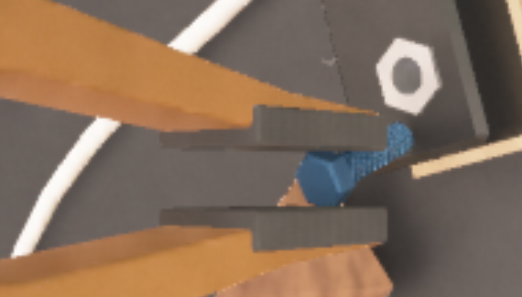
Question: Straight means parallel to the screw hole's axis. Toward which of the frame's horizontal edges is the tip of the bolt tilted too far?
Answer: Toward the top edge
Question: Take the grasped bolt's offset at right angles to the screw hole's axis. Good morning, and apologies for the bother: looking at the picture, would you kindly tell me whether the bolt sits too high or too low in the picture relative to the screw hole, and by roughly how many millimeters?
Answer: Too low, by 11 mm
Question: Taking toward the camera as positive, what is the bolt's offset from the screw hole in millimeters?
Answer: -3 mm
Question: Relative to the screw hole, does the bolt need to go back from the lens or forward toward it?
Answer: Forward toward the lens, 3 mm.
